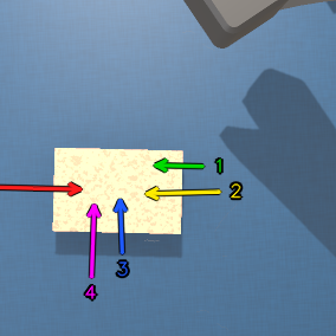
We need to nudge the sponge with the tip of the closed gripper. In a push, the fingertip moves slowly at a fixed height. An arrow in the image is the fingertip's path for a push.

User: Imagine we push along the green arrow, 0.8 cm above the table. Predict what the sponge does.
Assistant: It slides, and turns counterclockwise by about 10° (seen from above).

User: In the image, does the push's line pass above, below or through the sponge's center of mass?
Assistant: Above it

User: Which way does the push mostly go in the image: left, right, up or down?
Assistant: left

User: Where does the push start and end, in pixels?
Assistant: From (202, 166) to (156, 165)
